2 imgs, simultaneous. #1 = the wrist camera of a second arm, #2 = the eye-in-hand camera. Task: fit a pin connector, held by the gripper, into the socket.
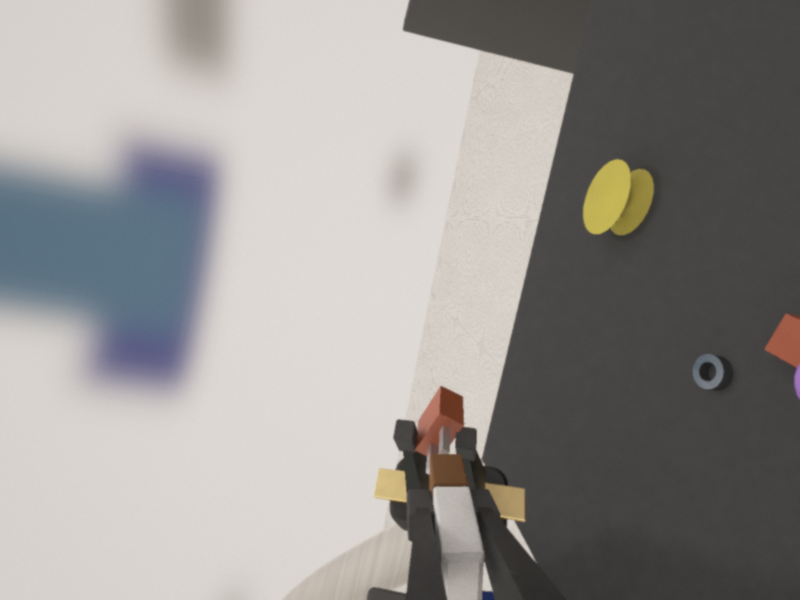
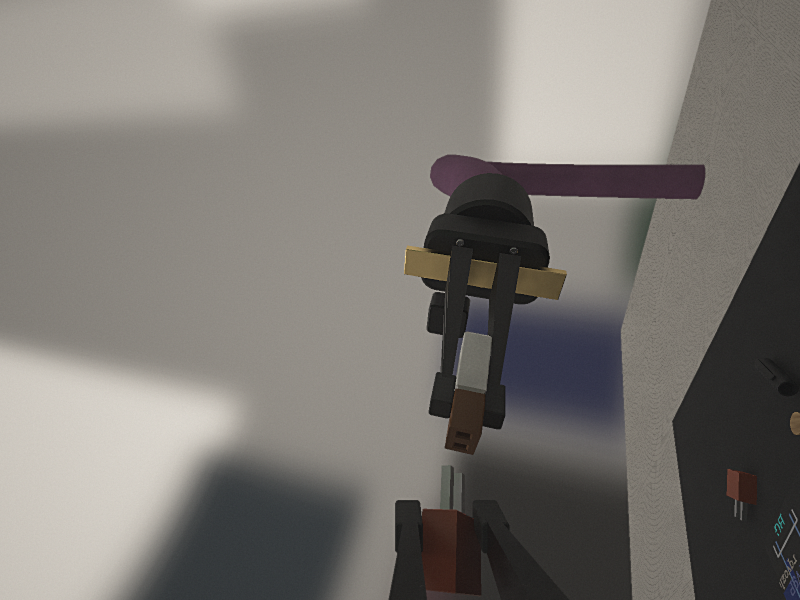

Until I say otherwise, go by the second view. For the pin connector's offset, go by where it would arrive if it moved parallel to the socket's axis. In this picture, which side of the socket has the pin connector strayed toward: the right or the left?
It has strayed toward the left.
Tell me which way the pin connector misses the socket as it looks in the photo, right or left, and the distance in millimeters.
Left, 1.6 millimeters
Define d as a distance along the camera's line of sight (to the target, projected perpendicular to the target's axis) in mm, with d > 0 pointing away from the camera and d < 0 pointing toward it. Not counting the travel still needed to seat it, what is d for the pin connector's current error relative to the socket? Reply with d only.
-1.6
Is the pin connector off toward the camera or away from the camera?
toward the camera
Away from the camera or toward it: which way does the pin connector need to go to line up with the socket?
away
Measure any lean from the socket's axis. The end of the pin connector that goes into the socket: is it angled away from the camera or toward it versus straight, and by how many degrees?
Toward the camera, 5°
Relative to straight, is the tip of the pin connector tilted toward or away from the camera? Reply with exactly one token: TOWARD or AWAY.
TOWARD
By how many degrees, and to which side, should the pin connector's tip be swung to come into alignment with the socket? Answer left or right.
7 degrees, right
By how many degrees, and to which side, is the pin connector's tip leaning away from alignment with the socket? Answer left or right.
7 degrees, left
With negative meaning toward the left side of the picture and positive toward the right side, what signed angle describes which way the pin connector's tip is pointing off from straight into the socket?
-7°
